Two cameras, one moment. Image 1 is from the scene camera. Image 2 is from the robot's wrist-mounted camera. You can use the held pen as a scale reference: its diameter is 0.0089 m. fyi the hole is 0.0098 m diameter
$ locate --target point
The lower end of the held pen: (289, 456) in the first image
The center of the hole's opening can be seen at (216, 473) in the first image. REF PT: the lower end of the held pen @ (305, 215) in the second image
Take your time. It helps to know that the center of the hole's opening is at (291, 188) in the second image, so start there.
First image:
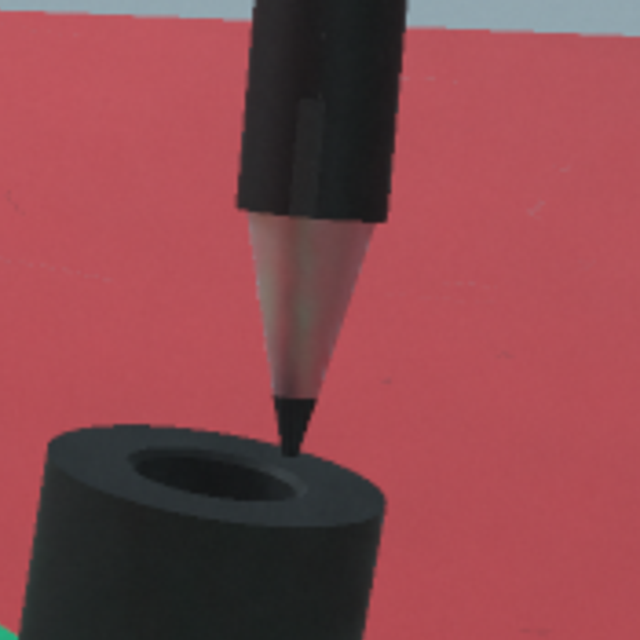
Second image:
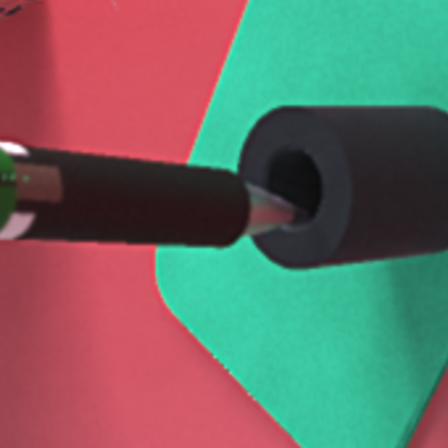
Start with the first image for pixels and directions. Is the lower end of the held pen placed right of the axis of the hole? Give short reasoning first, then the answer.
Leading end at (289, 456), hole at (216, 473)
Gap along the axis ≈ 1.2 mm
Pushed straight in, it lands at (286, 476)
Its miss has a component of 69.4 px right
Scale that way ≈ 17.05 px/mm
Offset = 69.4 / 17.05 = 4.1 mm
Answer: Yes
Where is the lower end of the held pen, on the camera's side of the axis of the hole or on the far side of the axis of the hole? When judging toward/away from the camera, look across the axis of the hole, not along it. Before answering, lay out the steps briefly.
The first image: leading end at (289, 456), hole at (216, 473)
The second image: leading end at (305, 215), hole at (291, 188)
Let g be the gap along the axis, d the offset away from the first image's camera, and s the offset to the right in the first image
s ≈ 4.1 mm
In the first image it looks 1.7 mm out along the axis: 0.97 g + 0.25 d = 1.7
In the second image it looks -1.4 mm out along the axis: 0.72 g - 0.66 d - 0.19 s = -1.4
Solving: g = 1.2 mm, d = 2.2 mm
Answer: Far side
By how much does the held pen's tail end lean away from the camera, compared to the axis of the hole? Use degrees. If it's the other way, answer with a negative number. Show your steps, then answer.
If it were straight, the held pen would be seen about 76° from end-on
It's seen about 83° from end-on
Its tail end leans 83 - 76 = 7° away from the camera, so its leading end points towards the camera
Answer: 7
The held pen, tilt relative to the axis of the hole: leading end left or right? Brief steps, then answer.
Leading end at (289, 456)
20 mm back along its center line: (320, 118)
If it were straight, that would be at (345, 125)
The difference has a component of 25.8 px left
At about 17.25 px/mm, that's 25.8 / 17.25 = 1.5 mm
Its tail end leans asin(1.5 / 20) = 4° that way, so its leading end points right
Answer: Right
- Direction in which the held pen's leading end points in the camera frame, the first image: [-0.08, 0.99, 0.08]
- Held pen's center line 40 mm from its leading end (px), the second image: (32, 193)
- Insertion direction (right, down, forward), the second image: [0.61, -0.10, 0.78]
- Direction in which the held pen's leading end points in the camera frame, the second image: [0.54, 0.00, 0.84]
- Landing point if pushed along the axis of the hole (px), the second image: (312, 214)
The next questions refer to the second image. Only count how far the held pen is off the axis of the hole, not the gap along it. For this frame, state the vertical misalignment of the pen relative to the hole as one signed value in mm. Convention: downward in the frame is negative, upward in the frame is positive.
-3.3 mm
